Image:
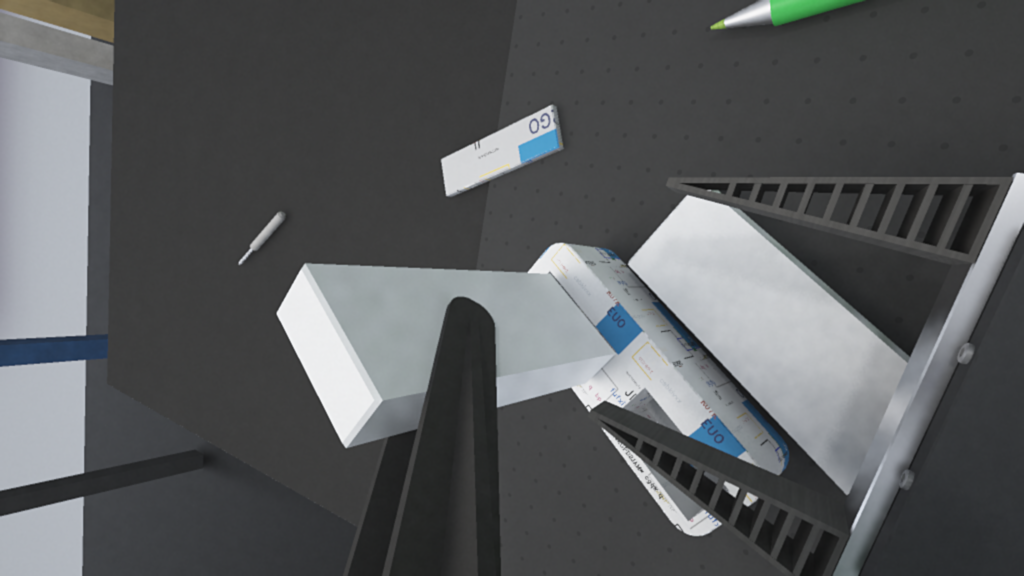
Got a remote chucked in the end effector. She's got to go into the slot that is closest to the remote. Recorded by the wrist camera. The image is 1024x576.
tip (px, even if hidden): (568, 327)
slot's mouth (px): (566, 326)
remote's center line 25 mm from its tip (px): (534, 330)
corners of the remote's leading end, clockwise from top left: (551, 277), (613, 352), (586, 379), (528, 304)
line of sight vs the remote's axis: 32 degrees
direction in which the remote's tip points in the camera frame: [0.61, -0.01, 0.79]
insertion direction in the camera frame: [0.62, -0.01, 0.79]
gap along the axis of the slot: 2.8 mm
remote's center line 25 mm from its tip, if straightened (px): (534, 330)
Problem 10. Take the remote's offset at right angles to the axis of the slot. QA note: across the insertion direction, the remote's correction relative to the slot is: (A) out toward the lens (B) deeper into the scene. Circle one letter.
B
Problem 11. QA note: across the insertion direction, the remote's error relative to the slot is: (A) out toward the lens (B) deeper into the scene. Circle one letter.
A
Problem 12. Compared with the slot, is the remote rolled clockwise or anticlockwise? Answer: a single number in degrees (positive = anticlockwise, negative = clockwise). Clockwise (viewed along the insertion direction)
0
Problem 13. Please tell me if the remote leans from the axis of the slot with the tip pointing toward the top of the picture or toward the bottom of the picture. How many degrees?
0 degrees
